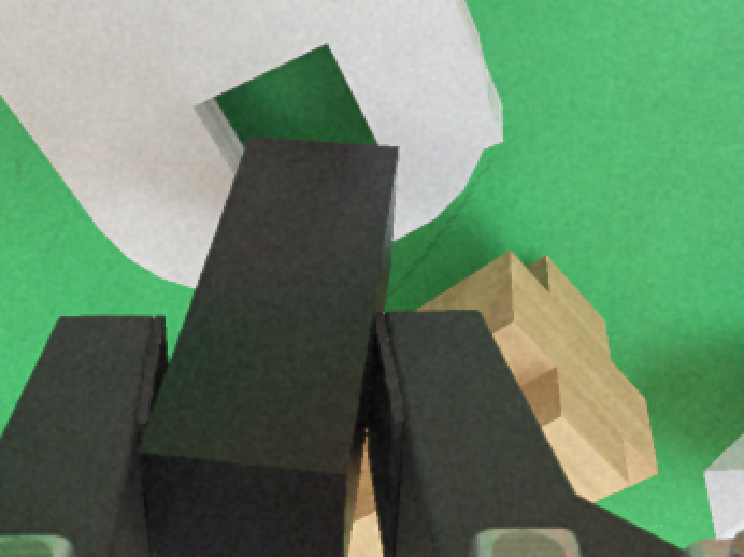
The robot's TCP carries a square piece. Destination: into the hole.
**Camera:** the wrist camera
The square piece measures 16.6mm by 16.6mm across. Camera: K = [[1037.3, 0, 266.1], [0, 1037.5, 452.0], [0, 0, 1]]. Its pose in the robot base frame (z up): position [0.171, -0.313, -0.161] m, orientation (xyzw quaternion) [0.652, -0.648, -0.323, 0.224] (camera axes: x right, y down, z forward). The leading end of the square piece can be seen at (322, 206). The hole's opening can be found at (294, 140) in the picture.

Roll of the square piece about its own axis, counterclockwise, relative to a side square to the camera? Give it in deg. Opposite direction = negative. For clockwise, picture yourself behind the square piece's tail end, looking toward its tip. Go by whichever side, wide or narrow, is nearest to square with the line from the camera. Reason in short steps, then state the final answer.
Across its tip, its midline runs from (251, 201) to (394, 211)
Square to the camera, that would run from (252, 190) to (392, 223)
So it's rolled about 11° counterclockwise
Answer: 11

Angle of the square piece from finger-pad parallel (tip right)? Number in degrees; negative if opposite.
10

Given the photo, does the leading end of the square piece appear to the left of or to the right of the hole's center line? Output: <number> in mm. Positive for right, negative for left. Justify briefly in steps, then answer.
Tip at (322, 206), hole at (294, 140)
Gap along the axis ≈ 8.4 mm
Pushed straight in, it lands at (328, 168)
Its miss has a component of 39.5 px right
Scale that way ≈ 8.36 px/mm
Offset = 39.5 / 8.36 = 4.7 mm
Answer: 4.7

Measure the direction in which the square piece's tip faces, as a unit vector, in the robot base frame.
[0.02, -0.04, -1.00]

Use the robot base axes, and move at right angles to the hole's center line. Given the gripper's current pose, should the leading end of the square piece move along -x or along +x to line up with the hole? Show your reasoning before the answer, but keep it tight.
Move right ≈ -4.7 mm, along [-0.19, -0.98, 0.00]
Move to the far side ≈ -2.8 mm, along [-0.98, 0.19, 0.00]
x: -4.7 × -0.19 + -2.8 × -0.98 = 3.6 mm
Answer: +x

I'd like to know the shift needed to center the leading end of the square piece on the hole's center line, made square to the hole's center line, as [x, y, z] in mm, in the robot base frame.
[3.6, 4.1, 0.0]

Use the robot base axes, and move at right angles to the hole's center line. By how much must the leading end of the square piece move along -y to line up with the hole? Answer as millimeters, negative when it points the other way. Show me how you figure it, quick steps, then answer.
Move right ≈ -4.7 mm, along [-0.19, -0.98, 0.00]
Move to the far side ≈ -2.8 mm, along [-0.98, 0.19, 0.00]
y: -4.7 × -0.98 + -2.8 × 0.19 = 4.1 mm
Answer: -4.1

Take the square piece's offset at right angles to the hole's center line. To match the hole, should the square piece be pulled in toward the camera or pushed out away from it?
Pulled in

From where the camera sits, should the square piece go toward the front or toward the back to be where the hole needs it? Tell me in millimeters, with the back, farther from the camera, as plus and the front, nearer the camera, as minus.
-2.8 mm

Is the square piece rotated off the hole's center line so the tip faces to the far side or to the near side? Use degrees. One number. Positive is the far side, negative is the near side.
-1

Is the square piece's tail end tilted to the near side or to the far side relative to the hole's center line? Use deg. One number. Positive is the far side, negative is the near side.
1

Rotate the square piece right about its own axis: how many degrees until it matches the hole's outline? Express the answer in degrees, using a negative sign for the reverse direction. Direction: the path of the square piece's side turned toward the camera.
-28

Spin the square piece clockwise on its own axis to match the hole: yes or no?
No

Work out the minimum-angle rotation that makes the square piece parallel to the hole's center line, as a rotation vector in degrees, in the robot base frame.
[2, 1, 0]

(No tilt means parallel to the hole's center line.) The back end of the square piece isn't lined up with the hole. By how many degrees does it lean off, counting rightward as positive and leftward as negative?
-2°

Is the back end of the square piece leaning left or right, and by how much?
Left, 2°

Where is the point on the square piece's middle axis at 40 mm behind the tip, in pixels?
(262, 458)

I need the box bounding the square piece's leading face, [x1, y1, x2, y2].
[248, 136, 399, 271]

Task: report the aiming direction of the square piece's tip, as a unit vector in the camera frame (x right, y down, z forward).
[0.17, -0.72, 0.67]

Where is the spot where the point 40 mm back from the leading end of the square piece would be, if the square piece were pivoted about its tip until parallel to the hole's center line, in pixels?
(280, 454)

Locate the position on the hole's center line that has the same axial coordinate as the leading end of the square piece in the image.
(285, 177)
